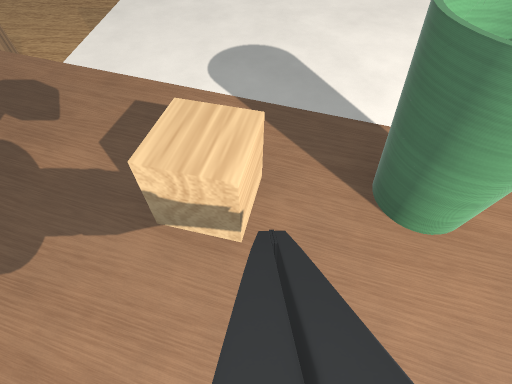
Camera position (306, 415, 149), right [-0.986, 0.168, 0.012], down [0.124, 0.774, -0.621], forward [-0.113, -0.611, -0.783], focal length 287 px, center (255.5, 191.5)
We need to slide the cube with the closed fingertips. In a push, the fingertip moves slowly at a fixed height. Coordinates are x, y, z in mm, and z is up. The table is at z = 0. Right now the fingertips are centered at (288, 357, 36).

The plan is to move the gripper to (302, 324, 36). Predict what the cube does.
It slides along with almost no turn.
